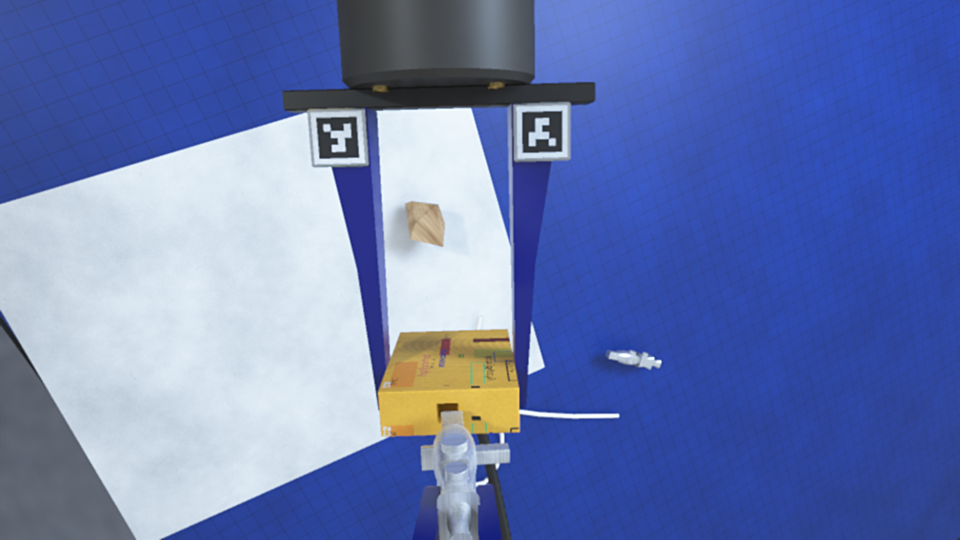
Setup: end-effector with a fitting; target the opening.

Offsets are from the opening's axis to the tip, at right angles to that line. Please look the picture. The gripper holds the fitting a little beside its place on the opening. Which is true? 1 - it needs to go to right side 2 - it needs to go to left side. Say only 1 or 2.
2
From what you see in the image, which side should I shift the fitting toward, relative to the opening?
The left
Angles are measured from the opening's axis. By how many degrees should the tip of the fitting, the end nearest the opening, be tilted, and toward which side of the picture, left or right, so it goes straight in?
4° to the right
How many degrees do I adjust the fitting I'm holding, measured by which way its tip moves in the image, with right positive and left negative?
4°
